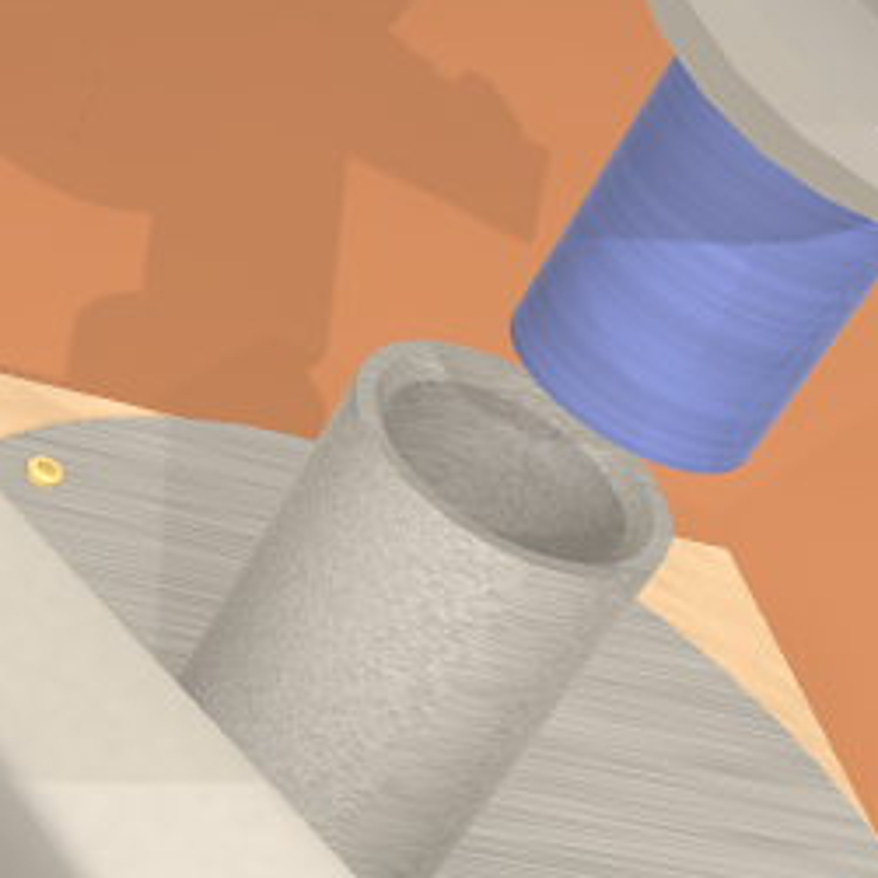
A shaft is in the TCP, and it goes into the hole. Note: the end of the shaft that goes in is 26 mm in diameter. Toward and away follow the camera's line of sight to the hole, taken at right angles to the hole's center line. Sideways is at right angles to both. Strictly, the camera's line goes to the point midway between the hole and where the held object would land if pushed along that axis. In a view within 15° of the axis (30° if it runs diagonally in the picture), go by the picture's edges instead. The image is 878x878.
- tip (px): (630, 381)
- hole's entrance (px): (514, 454)
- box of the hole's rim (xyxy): [393, 366, 635, 549]
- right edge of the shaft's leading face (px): (749, 456)
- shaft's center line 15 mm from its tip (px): (713, 259)
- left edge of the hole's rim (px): (400, 380)
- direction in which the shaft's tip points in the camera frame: [-0.38, 0.76, 0.53]
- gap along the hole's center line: 15.5 mm
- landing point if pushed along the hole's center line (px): (551, 499)
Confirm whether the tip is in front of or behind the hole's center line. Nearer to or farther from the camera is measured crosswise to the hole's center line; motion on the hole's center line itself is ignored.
in front
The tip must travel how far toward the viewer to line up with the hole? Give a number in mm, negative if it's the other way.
-3.6
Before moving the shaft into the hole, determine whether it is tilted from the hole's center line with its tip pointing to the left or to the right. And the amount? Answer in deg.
0 degrees
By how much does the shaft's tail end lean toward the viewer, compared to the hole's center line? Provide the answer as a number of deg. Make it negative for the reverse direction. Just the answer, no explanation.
0
